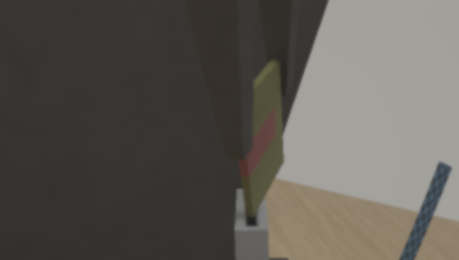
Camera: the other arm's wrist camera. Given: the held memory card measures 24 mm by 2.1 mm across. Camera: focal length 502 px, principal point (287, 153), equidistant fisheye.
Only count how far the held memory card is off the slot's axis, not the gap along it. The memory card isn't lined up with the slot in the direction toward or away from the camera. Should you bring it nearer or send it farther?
Nearer

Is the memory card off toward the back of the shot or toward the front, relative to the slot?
Toward the back

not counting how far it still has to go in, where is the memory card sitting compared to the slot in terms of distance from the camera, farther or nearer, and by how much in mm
farther, 3.1 mm

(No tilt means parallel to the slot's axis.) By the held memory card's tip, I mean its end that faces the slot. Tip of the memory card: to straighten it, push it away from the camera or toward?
Toward

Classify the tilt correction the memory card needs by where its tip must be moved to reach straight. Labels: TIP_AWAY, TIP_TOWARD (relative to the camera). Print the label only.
TIP_TOWARD

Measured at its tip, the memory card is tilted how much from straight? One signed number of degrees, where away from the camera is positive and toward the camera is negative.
+21°

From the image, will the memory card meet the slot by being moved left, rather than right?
Yes

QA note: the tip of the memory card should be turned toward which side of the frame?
Left

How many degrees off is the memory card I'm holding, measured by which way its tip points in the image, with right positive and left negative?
3°

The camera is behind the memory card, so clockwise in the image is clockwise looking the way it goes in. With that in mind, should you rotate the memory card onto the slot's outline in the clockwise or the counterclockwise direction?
Rotate it in the counterclockwise direction.
